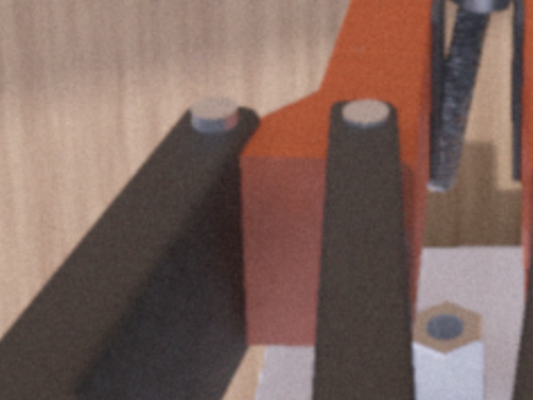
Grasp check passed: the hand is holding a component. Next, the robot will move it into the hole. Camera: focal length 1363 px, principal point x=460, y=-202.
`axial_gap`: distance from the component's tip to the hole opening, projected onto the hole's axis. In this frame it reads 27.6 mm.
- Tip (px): x=437, y=181
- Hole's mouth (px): x=445, y=327
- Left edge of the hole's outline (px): x=425, y=328
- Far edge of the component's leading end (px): x=437, y=172
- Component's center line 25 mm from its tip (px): x=471, y=22
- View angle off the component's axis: 59 degrees
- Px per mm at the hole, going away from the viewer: 4.6
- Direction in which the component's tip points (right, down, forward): [-0.19, 0.94, 0.27]
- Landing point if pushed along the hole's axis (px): x=443, y=341
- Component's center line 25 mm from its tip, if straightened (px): x=431, y=23
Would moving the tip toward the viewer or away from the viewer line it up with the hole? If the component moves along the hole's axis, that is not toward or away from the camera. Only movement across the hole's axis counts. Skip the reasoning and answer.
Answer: Away
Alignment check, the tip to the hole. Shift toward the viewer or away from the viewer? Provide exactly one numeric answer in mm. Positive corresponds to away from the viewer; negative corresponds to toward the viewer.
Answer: 3
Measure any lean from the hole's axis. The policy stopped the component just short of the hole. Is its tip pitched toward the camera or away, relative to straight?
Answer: Its tip is pitched toward the camera.
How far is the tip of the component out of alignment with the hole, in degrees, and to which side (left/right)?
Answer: 13 degrees, left
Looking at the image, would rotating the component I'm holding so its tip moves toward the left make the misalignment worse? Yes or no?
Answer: Yes
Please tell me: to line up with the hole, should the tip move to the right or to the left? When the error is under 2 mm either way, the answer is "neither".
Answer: neither
